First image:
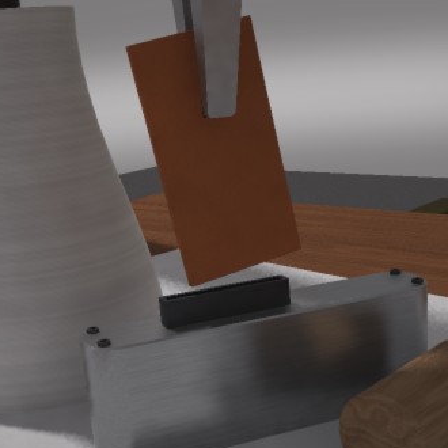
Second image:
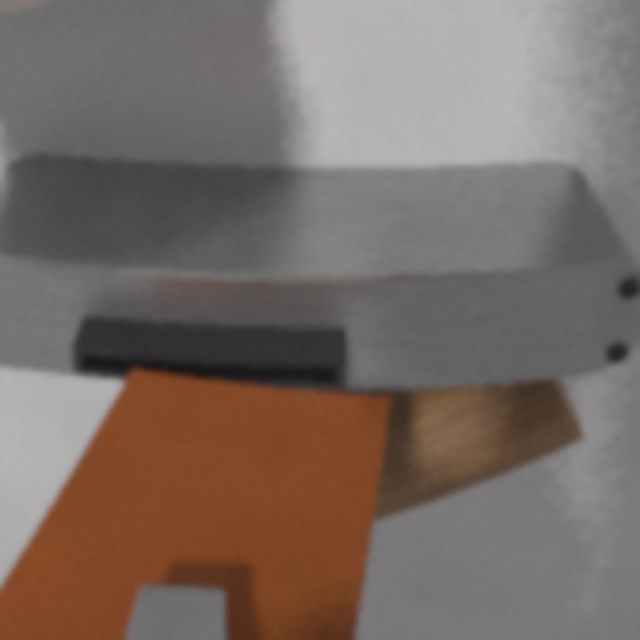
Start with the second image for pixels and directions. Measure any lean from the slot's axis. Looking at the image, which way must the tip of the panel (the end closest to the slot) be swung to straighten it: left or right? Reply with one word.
left
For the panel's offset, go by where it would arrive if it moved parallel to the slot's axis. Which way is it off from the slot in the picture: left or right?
Right
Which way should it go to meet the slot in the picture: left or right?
Left
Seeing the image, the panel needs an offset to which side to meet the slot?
The left
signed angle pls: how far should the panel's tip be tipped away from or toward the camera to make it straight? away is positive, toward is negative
-2°
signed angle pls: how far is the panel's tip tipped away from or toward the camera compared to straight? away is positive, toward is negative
+2°
